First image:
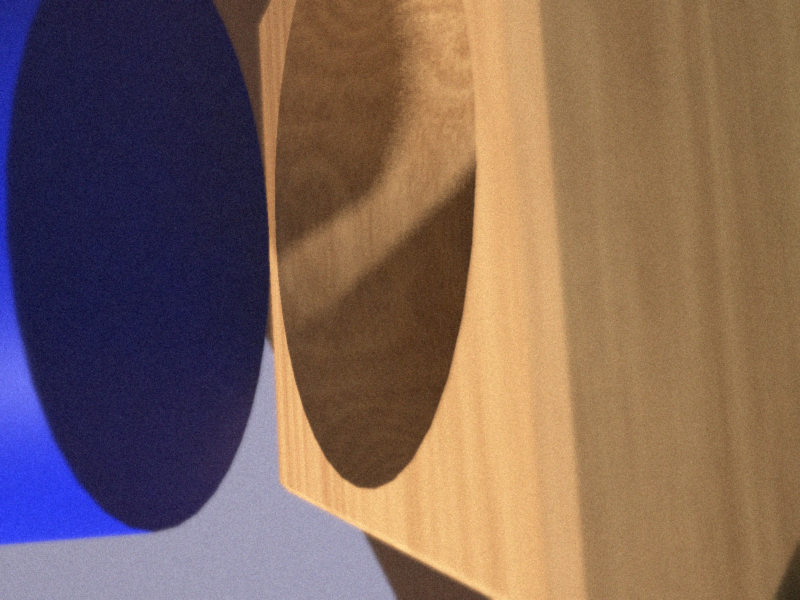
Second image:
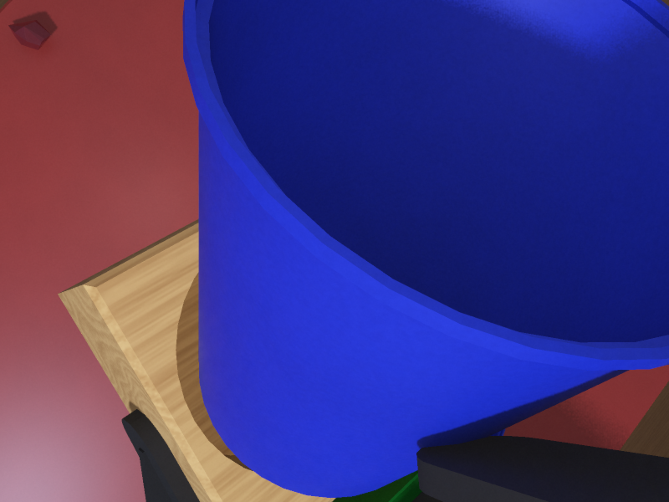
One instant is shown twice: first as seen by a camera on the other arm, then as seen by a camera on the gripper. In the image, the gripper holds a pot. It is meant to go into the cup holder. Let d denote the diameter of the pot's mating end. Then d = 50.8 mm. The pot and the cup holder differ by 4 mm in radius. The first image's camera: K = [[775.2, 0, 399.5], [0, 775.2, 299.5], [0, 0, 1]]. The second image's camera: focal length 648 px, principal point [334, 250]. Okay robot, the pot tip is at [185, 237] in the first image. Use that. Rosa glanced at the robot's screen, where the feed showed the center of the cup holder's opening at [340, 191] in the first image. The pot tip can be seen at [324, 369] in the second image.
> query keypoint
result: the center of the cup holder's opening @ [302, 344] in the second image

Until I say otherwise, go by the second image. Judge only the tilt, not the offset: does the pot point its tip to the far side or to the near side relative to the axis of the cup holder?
far side
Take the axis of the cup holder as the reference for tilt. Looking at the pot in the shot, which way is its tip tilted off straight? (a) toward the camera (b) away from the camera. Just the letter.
b
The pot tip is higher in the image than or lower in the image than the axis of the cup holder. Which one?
lower
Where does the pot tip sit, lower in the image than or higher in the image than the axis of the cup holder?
lower
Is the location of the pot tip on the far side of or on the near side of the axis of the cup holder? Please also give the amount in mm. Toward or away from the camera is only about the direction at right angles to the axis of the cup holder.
near side, 3 mm
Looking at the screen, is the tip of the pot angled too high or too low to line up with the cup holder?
Too low
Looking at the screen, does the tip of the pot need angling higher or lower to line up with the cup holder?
Higher
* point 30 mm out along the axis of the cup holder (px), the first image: [9, 182]
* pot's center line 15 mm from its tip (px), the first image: [30, 241]
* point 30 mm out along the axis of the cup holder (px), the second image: [376, 345]
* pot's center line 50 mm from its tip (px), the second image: [412, 226]
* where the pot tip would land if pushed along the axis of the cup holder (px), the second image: [289, 365]
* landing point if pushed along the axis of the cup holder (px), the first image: [351, 238]
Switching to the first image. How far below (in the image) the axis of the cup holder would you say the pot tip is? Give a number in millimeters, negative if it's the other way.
5
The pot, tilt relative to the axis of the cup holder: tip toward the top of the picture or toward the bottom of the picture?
up
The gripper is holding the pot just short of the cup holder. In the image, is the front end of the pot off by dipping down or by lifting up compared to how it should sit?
up
